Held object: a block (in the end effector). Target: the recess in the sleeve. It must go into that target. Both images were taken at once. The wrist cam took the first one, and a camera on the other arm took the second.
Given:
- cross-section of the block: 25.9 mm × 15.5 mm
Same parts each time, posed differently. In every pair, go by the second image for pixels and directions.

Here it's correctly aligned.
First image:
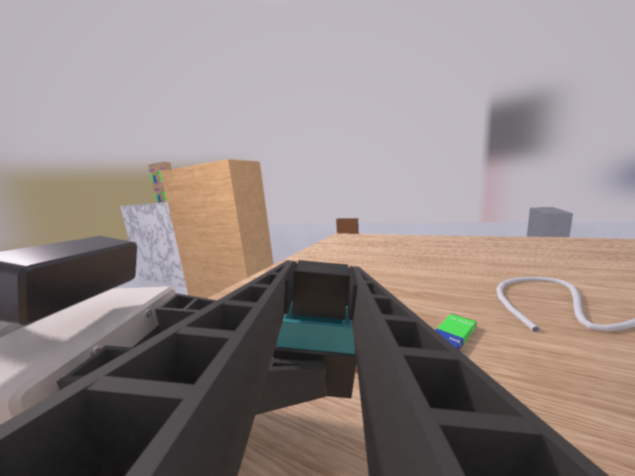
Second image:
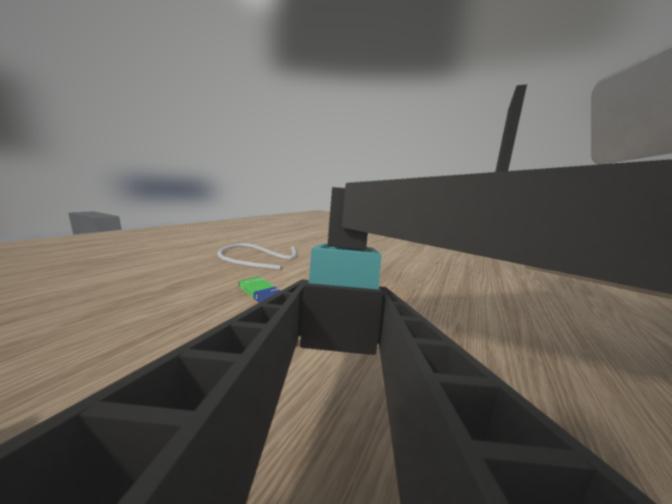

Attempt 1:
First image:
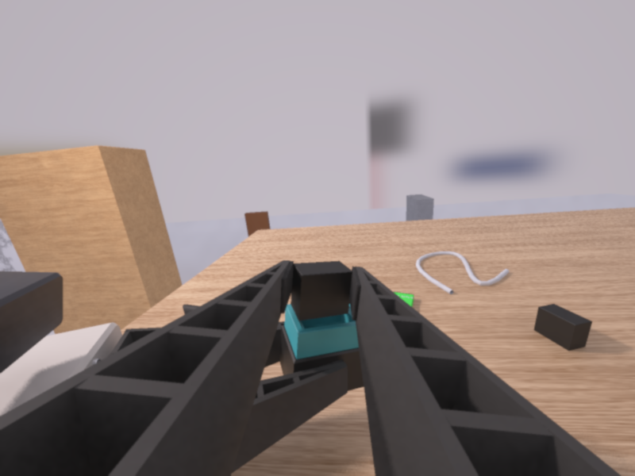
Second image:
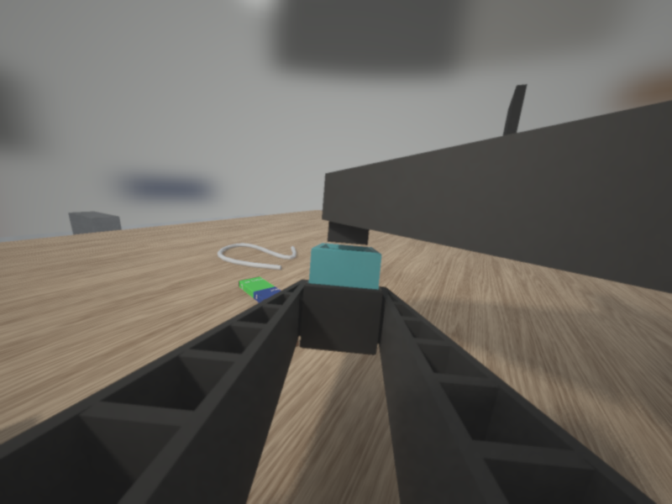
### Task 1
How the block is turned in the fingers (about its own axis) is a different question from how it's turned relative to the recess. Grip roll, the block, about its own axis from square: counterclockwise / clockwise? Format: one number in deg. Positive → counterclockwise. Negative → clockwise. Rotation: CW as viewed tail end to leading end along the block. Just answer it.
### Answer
23
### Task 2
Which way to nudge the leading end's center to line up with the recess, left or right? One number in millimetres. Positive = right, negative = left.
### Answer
0.1
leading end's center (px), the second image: x=346, y=241
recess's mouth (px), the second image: x=346, y=247

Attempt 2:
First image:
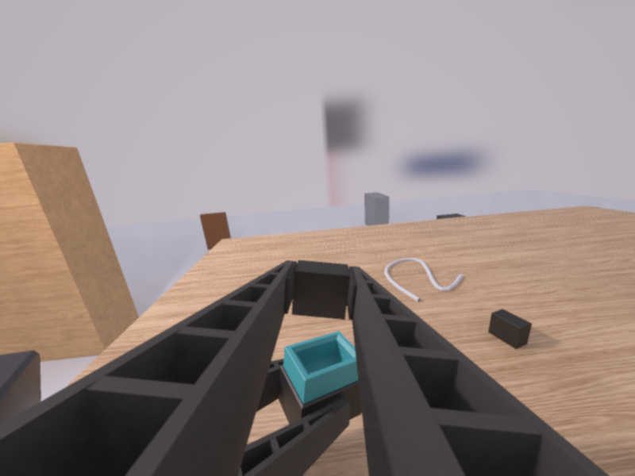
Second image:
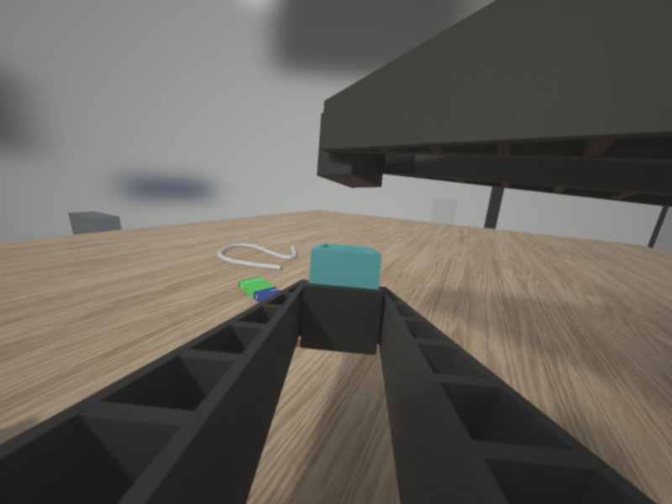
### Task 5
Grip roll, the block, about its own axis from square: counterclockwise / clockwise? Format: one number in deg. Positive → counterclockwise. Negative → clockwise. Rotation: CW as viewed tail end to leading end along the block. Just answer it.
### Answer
0
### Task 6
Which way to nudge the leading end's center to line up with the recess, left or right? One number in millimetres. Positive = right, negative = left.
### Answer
0.6
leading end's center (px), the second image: x=351, y=182
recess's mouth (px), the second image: x=346, y=247

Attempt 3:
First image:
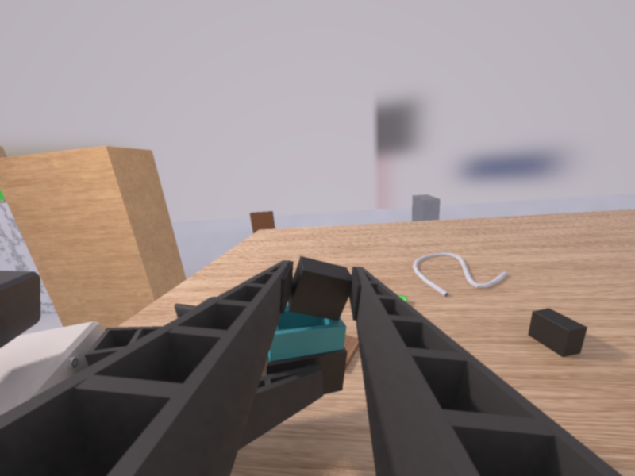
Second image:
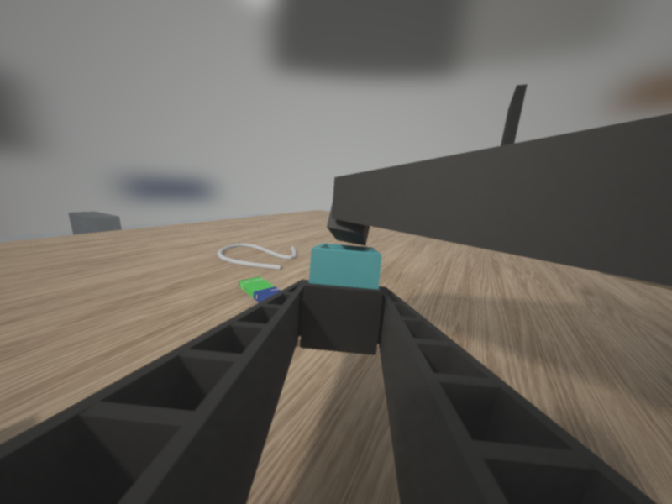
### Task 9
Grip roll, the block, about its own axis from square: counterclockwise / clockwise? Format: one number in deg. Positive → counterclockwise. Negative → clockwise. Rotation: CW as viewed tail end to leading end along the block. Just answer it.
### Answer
12
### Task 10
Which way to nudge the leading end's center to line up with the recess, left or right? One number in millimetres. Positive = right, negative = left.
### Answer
-0.1
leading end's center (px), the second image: x=347, y=237
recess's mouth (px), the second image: x=346, y=247
